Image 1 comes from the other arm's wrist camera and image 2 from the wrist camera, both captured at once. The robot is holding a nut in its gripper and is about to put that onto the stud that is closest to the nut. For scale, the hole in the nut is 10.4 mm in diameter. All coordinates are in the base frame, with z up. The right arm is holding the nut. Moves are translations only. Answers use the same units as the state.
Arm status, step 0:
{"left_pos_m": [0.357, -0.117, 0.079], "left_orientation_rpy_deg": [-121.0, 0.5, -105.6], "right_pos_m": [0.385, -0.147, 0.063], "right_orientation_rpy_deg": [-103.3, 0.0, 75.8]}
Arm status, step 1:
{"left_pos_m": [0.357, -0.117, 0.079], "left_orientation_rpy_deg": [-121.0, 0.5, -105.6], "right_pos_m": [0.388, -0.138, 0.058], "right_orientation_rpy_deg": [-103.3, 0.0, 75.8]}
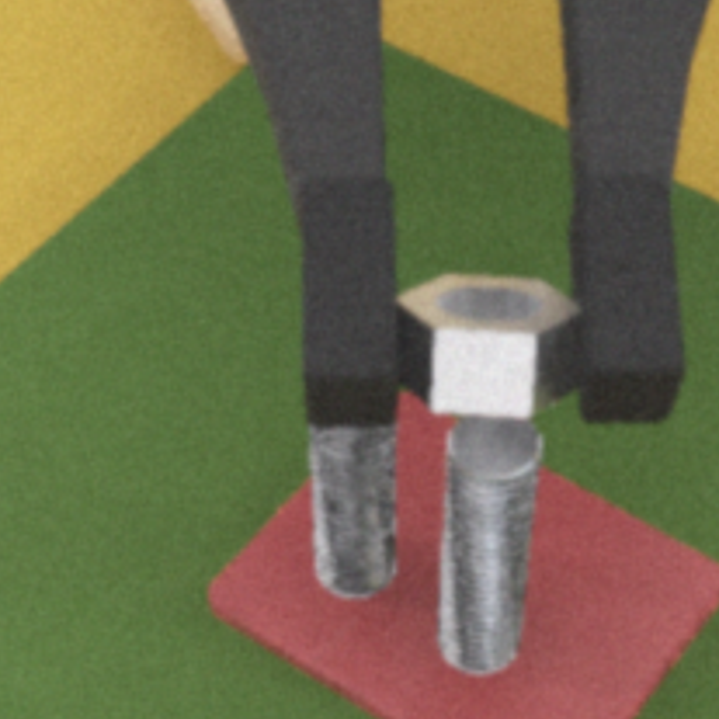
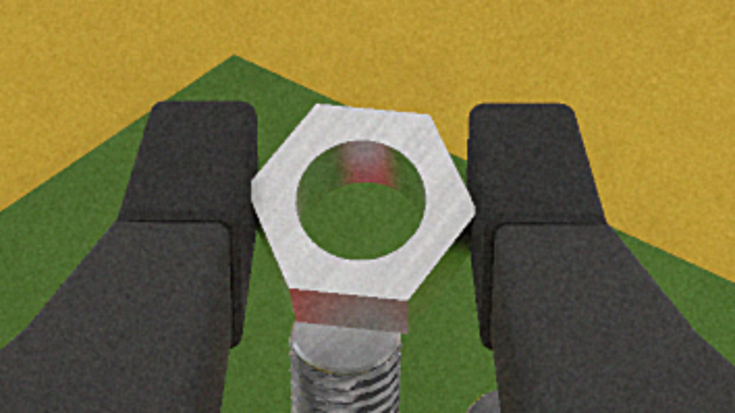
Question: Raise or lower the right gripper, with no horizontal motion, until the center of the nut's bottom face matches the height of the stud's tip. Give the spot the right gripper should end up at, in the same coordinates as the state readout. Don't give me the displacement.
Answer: [0.388, -0.138, 0.048]
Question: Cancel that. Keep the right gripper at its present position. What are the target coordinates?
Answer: [0.388, -0.138, 0.058]
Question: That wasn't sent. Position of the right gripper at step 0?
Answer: [0.385, -0.147, 0.063]
